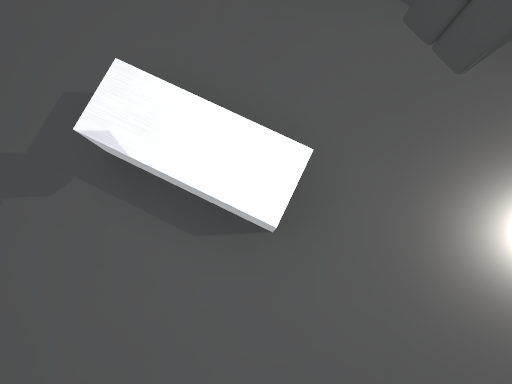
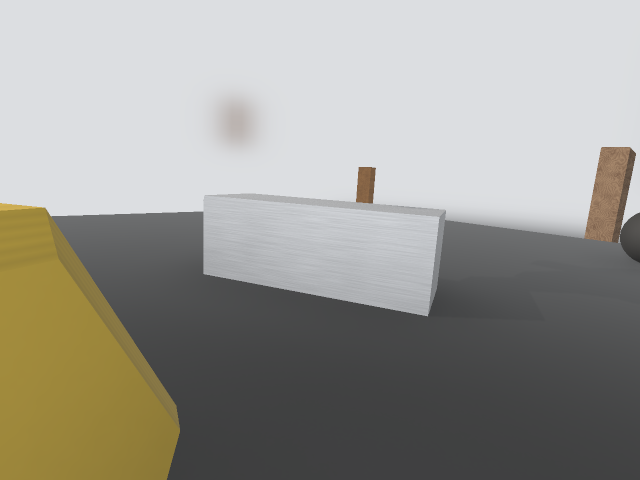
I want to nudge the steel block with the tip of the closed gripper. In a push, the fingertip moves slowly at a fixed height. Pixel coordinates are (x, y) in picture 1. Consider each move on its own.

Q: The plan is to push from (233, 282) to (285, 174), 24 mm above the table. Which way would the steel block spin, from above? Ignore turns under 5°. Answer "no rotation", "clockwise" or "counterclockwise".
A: counterclockwise

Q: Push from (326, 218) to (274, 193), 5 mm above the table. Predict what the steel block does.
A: It slides along with almost no turn.

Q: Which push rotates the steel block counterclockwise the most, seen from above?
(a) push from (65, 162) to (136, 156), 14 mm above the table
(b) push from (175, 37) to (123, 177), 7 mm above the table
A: (b)

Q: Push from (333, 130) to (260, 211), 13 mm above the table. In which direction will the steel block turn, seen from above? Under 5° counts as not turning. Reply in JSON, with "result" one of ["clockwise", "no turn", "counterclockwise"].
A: {"result": "clockwise"}

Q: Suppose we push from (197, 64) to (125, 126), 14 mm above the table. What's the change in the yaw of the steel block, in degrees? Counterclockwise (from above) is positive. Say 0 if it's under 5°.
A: 30

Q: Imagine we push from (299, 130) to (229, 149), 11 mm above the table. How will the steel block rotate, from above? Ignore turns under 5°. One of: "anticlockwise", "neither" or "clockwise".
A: clockwise

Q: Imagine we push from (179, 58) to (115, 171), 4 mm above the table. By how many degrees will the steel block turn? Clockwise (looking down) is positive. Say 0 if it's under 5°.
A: -51

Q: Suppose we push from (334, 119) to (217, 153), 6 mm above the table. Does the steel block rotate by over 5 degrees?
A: Yes

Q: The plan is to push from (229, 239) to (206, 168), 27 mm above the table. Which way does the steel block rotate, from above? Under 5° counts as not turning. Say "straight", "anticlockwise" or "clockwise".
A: anticlockwise

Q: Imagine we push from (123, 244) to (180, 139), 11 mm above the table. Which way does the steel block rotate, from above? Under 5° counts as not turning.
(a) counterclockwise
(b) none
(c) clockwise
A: c

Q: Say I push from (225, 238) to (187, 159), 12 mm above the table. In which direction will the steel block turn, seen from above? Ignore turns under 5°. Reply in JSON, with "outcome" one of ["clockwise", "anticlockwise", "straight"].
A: {"outcome": "straight"}

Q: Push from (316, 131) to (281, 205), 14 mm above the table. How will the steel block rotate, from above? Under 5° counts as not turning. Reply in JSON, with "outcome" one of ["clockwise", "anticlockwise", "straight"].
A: {"outcome": "clockwise"}
